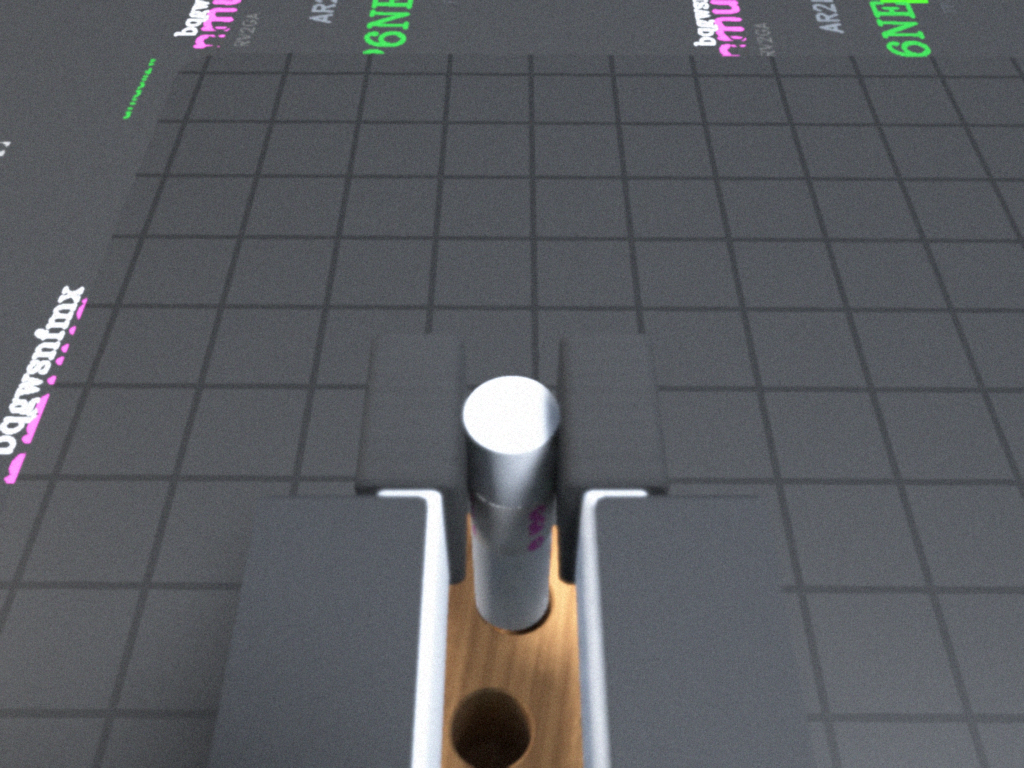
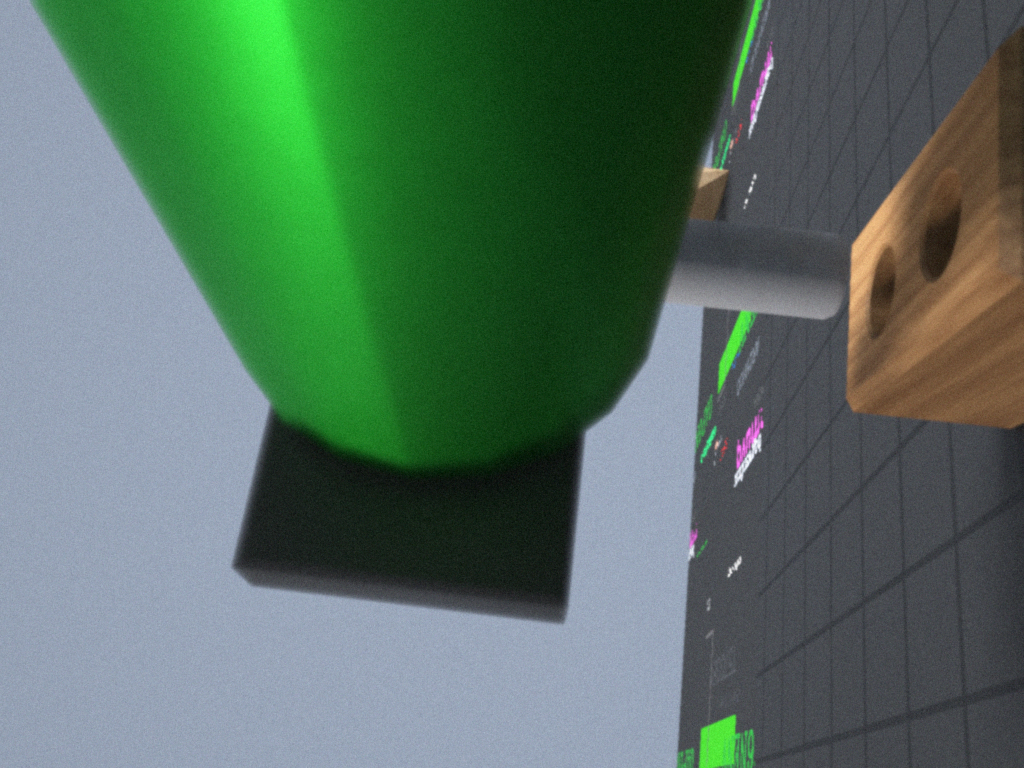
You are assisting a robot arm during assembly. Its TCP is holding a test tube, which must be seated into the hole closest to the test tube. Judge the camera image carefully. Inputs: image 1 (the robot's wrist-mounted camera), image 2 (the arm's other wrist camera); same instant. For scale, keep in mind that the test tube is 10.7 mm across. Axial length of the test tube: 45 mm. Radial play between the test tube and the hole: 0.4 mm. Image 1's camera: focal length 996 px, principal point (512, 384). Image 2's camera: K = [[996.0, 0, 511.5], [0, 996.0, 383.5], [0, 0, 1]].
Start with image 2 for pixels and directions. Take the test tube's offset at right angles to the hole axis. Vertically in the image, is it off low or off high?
High

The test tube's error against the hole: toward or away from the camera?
Toward

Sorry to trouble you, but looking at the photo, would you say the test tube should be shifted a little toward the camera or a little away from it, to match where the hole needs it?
away

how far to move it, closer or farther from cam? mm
farther, 3.1 mm
